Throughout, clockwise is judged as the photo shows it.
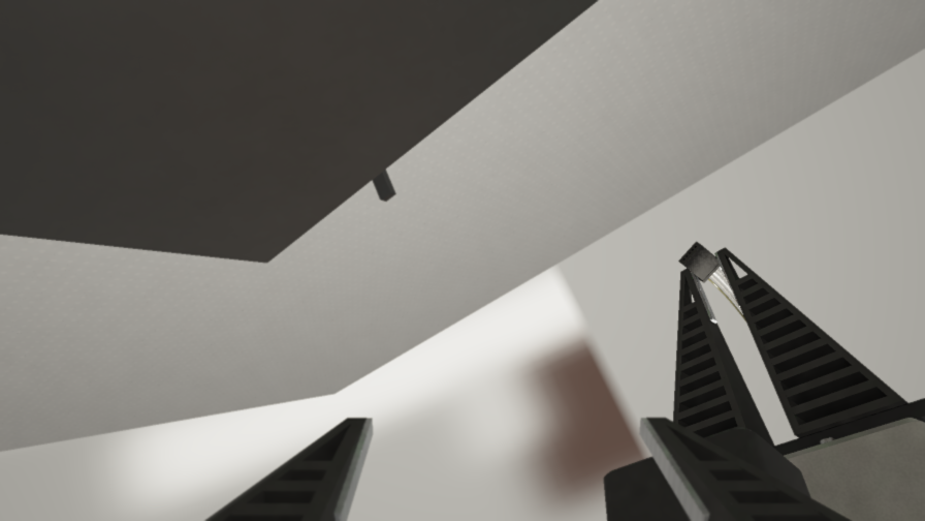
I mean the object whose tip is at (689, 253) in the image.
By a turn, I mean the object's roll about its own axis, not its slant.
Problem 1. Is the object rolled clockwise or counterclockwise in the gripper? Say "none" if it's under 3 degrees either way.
Counterclockwise

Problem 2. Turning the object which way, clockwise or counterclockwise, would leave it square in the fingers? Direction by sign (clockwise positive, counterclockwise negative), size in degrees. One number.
23
